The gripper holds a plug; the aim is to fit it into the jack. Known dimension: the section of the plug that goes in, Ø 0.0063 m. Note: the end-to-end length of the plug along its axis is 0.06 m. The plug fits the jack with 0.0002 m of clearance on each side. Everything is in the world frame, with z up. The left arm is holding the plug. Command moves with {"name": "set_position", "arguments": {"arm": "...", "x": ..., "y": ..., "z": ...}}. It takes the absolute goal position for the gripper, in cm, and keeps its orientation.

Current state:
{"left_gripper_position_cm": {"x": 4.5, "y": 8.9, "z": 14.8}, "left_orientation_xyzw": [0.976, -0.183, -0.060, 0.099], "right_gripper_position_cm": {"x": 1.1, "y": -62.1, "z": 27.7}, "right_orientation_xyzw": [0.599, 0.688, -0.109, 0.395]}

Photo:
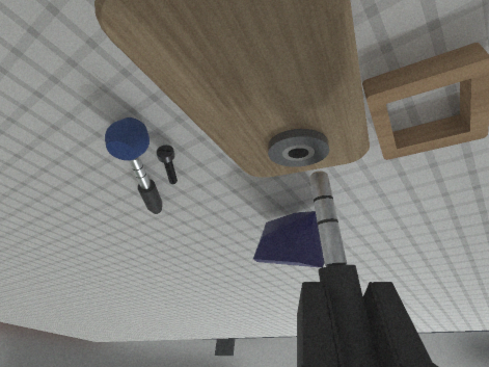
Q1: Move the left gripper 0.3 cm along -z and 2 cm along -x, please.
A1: {"name": "set_position", "arguments": {"arm": "left", "x": 2.5, "y": 8.9, "z": 14.5}}
